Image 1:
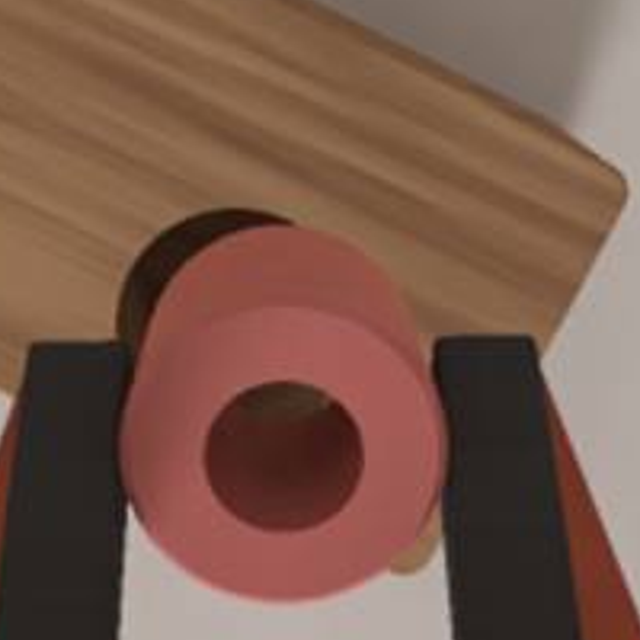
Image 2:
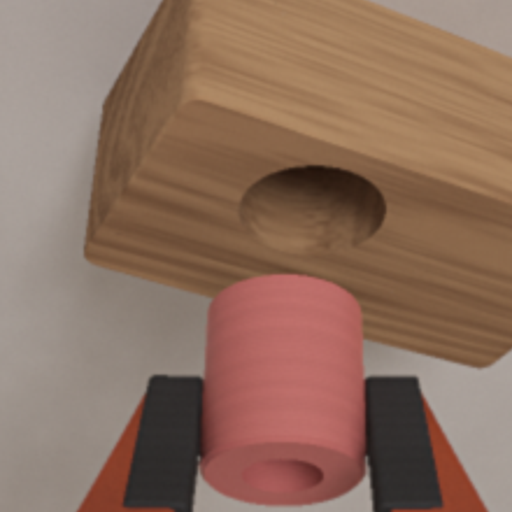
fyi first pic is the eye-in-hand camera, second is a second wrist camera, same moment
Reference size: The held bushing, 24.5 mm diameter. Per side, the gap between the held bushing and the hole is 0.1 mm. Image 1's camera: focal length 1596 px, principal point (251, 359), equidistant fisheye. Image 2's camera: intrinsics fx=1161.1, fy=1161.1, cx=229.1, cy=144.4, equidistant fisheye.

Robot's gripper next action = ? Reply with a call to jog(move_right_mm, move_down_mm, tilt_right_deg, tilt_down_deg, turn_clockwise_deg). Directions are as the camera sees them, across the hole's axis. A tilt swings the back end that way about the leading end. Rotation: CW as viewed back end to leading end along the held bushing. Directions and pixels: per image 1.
jog(-4.6, 2.0, 0, 0, 0)
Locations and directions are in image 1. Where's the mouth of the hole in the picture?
(235, 326)
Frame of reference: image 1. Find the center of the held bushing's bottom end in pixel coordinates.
(281, 358)
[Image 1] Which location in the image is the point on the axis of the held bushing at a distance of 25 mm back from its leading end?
(283, 447)
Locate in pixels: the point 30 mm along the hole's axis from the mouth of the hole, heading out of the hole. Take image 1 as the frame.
(226, 413)
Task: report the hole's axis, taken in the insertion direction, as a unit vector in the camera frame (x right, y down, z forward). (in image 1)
[0.01, -0.26, 0.96]
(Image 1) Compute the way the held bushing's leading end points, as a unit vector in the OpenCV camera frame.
[0.01, -0.27, 0.96]
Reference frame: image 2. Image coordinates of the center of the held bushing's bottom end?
(284, 318)
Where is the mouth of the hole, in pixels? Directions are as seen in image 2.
(312, 212)
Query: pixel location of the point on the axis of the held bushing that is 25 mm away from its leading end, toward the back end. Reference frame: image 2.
(283, 460)
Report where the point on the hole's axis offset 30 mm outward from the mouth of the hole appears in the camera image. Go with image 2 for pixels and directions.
(314, 369)
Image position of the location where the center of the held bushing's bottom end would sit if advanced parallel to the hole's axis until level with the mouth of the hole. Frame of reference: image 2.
(284, 219)
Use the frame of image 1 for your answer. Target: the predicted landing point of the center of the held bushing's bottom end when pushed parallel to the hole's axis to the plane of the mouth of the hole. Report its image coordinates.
(281, 308)
